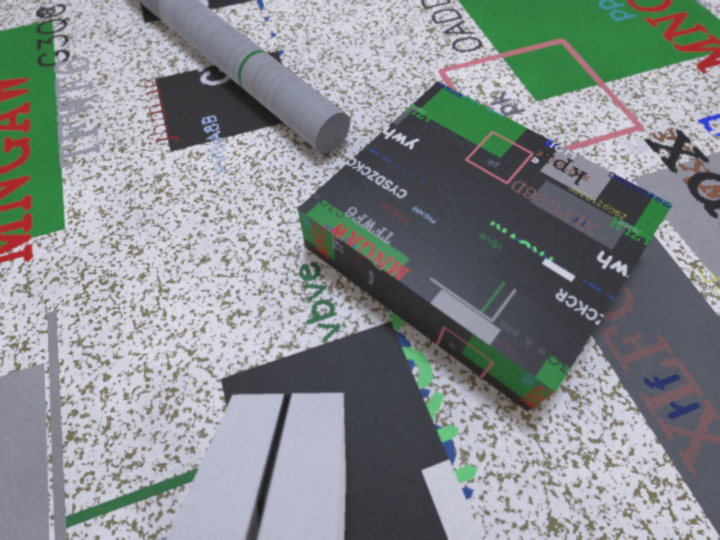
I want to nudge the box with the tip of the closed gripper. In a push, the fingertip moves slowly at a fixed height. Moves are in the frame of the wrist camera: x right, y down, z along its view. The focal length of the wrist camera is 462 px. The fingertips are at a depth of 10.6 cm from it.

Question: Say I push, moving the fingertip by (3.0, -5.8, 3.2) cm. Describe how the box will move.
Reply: It slides, and turns clockwise by about 25° (seen from above).
